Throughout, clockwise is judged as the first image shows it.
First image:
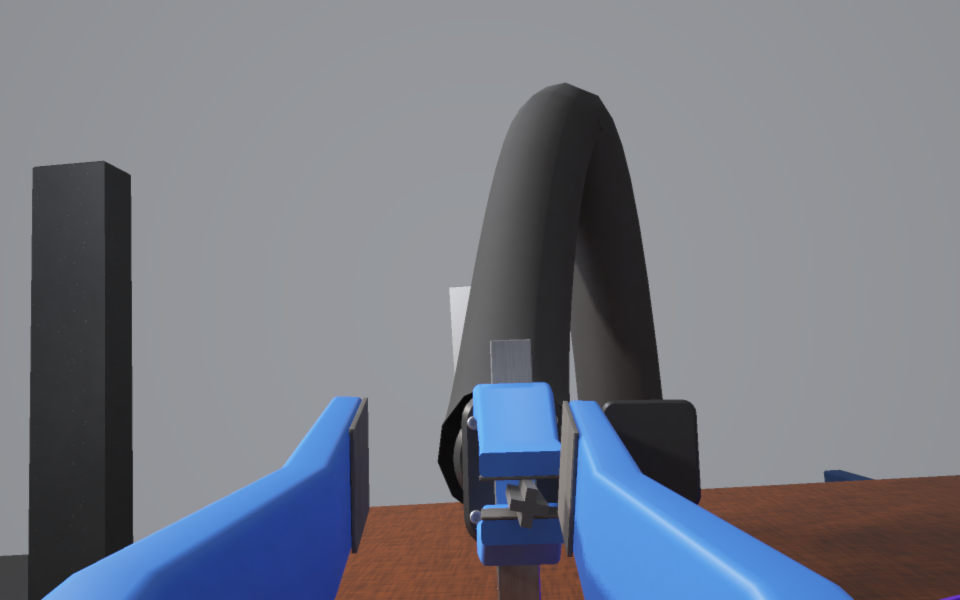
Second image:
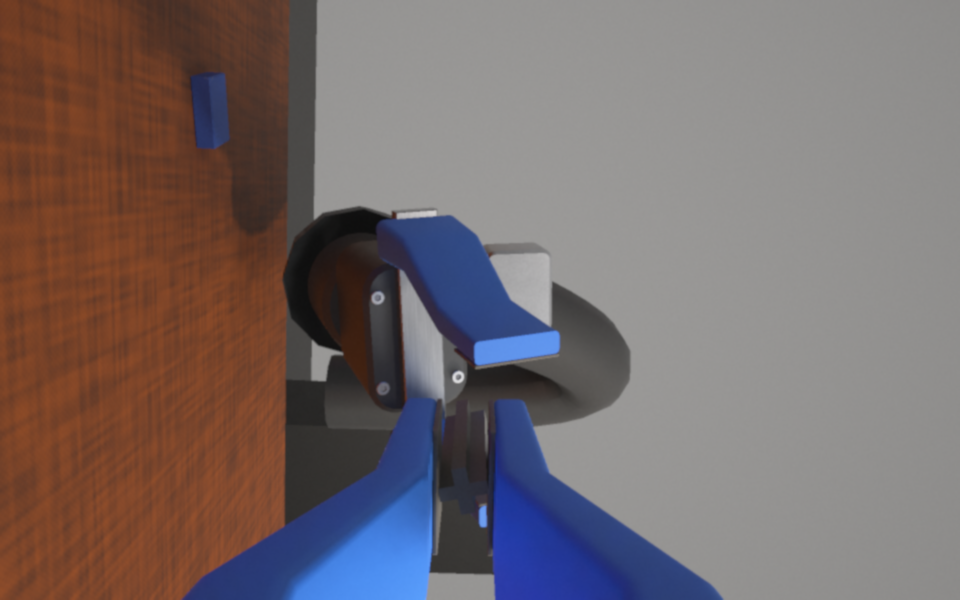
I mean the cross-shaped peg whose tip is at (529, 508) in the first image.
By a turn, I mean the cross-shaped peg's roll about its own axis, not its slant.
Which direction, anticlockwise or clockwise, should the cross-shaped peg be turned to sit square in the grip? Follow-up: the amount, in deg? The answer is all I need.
12° anticlockwise
